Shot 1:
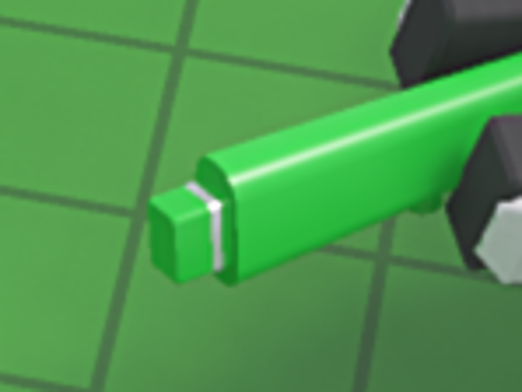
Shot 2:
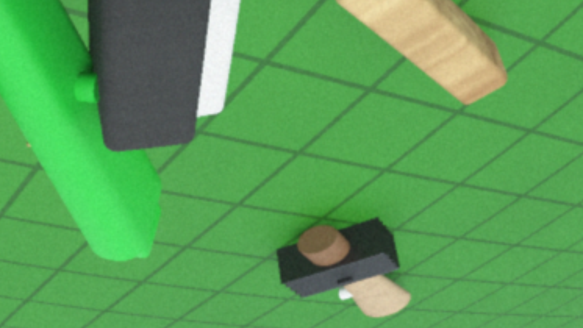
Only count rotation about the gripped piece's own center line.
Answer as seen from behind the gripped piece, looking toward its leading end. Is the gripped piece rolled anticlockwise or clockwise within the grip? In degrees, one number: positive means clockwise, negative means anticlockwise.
24
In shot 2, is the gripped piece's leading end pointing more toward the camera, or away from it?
Away
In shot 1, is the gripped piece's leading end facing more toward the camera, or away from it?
Toward
